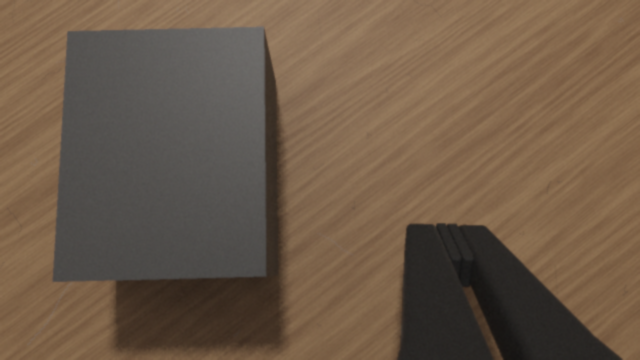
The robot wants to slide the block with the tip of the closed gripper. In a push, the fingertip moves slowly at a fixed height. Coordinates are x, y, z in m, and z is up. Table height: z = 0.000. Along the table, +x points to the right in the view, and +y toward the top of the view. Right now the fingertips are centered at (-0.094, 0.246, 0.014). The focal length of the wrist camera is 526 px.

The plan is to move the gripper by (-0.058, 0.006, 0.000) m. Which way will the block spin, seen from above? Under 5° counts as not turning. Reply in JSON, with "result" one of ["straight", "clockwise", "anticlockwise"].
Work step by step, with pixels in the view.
The push goes from (444, 236) to (173, 210).
In the view, it goes mostly left.
The center of mass is at (182, 164).
The push's line passes below the center of mass.
Pushing left, below the center of mass, turns it clockwise.
Answer: {"result": "clockwise"}
